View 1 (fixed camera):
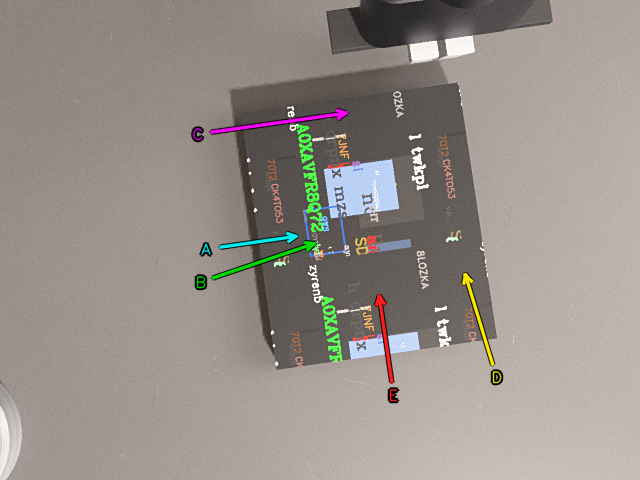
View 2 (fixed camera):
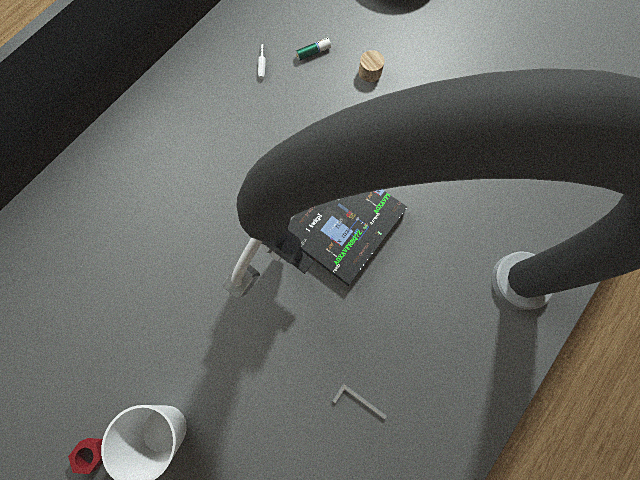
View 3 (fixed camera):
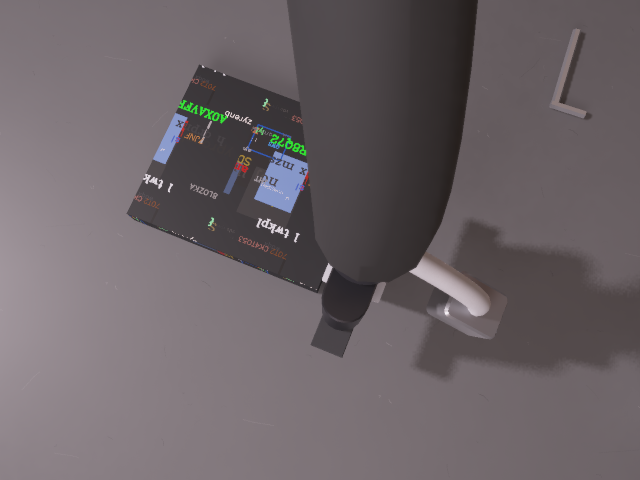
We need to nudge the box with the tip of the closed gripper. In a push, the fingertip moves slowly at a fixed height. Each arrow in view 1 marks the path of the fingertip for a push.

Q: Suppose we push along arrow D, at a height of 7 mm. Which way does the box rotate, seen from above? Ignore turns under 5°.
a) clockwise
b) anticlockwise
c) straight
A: b

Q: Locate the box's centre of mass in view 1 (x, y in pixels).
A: [367, 226]
